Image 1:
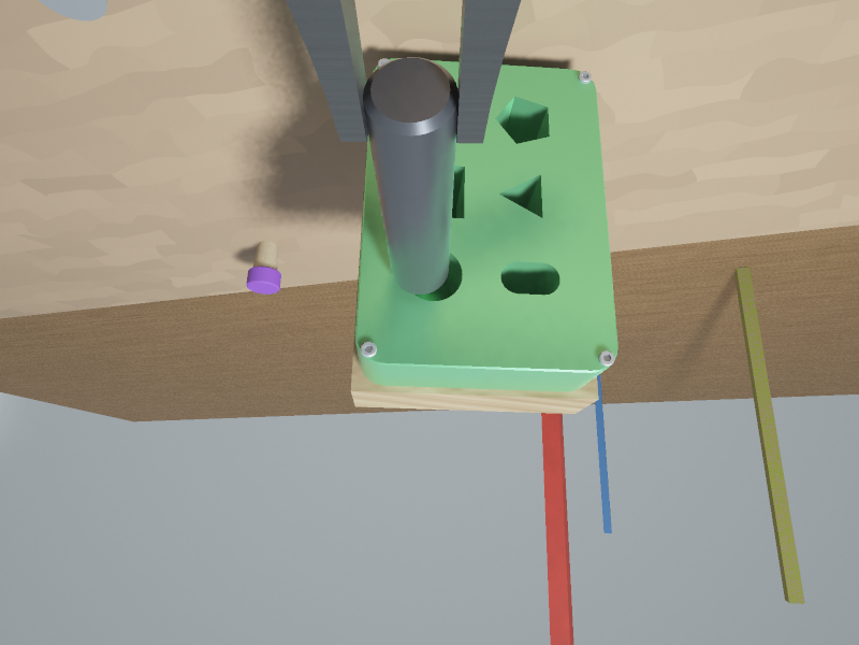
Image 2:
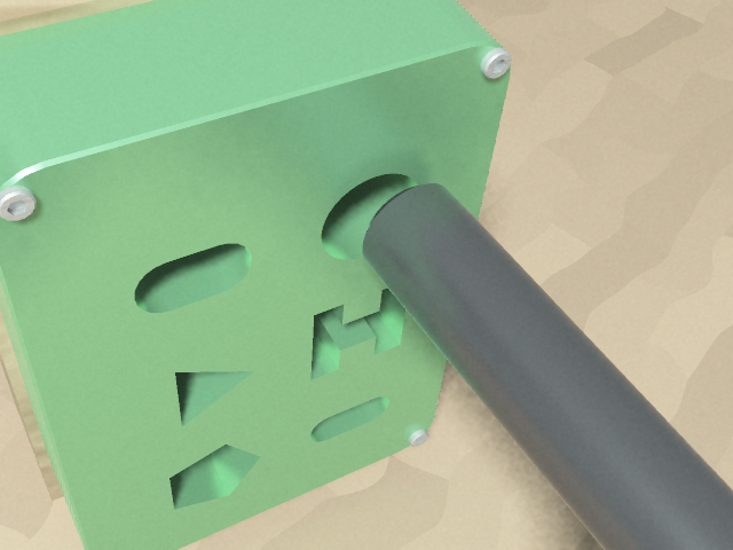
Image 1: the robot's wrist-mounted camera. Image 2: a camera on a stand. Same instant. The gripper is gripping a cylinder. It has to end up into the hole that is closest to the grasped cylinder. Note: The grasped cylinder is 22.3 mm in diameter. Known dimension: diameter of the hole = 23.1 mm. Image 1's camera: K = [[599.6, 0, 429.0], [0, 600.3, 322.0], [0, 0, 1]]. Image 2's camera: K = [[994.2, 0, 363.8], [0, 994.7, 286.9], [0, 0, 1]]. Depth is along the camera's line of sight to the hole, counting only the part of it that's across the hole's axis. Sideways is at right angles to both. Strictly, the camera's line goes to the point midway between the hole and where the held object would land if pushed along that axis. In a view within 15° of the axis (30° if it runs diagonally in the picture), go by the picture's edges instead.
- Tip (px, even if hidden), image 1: (420, 269)
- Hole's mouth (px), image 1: (433, 273)
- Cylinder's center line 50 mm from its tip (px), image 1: (416, 203)
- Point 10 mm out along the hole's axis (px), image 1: (435, 263)
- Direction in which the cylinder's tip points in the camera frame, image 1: [0.01, 0.33, 0.95]
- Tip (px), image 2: (402, 220)
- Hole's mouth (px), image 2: (371, 218)
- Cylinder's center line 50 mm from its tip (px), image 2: (558, 397)
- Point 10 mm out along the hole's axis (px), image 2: (395, 250)
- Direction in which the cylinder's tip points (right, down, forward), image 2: [-0.54, -0.66, 0.52]
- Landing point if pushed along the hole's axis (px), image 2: (394, 209)
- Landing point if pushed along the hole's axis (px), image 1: (419, 273)

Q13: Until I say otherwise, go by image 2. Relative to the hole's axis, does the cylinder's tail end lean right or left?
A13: Right

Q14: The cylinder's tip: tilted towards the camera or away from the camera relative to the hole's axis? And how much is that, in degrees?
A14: Towards, 2 deg

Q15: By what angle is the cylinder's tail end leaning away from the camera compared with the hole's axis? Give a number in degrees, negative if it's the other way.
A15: 2

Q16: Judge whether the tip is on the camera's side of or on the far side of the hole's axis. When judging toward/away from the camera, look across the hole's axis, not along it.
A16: Far side
